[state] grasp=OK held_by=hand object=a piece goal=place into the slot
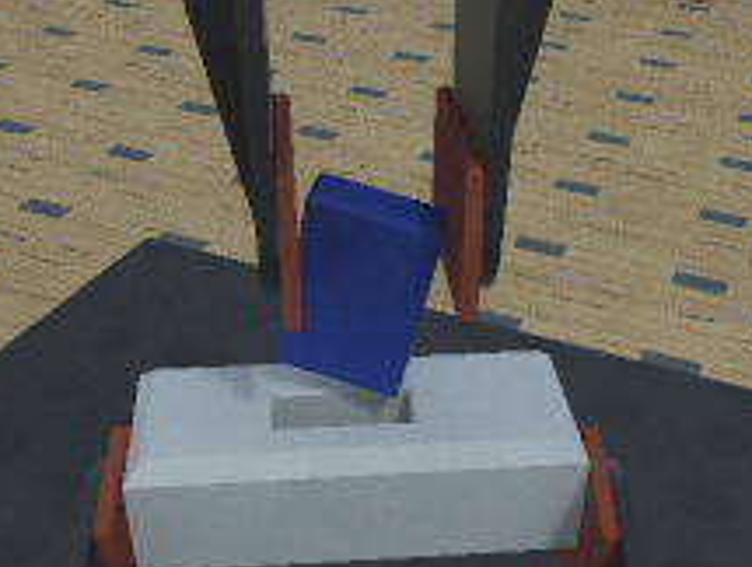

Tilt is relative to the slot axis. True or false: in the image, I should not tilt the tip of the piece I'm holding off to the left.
True
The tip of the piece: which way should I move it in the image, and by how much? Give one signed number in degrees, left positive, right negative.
-11°
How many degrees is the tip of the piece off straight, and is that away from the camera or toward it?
10°, away from the camera
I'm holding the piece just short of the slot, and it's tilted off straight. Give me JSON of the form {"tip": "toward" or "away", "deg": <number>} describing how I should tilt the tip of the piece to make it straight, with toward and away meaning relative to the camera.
{"tip": "toward", "deg": 10}
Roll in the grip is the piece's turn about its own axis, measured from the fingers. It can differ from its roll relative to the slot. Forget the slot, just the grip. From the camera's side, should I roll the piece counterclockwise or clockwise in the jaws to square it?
counterclockwise
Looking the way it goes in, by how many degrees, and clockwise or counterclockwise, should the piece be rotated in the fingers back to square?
It should be rotated 18° counterclockwise back to square.
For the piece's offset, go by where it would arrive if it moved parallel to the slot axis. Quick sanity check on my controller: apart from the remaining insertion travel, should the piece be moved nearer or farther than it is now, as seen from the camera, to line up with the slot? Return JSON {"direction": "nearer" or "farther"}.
{"direction": "nearer"}
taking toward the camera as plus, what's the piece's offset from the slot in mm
-4 mm
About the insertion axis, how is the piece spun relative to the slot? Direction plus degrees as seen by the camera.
CW 17°
